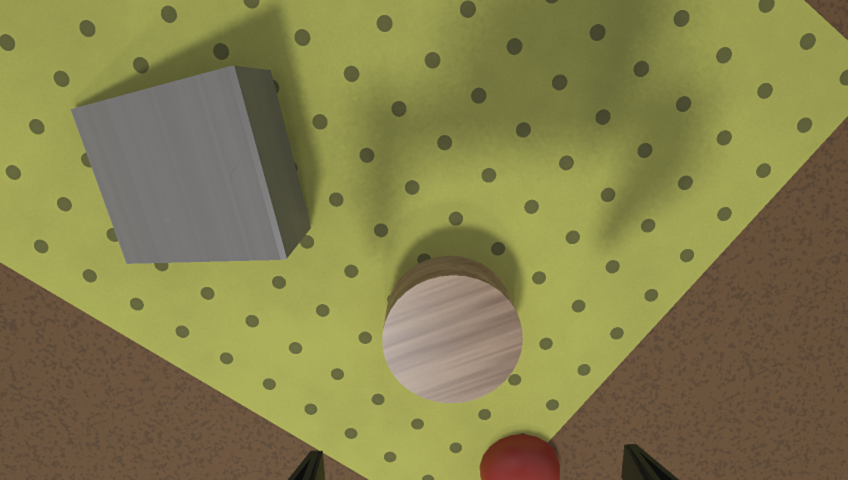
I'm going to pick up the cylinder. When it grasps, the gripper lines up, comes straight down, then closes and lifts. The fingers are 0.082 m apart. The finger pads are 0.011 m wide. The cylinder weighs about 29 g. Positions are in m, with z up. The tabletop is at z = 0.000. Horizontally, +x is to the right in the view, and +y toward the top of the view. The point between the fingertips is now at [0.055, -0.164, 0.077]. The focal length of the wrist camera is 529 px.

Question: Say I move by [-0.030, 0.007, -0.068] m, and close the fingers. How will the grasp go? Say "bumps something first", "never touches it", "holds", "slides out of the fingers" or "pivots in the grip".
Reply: bumps something first

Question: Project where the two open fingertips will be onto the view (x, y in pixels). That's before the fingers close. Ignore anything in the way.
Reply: [278, 335] and [485, 330]

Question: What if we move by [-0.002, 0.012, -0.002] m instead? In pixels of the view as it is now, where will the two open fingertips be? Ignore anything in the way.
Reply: [317, 422] and [618, 416]

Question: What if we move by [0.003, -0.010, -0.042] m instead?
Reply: [354, 409] and [584, 404]
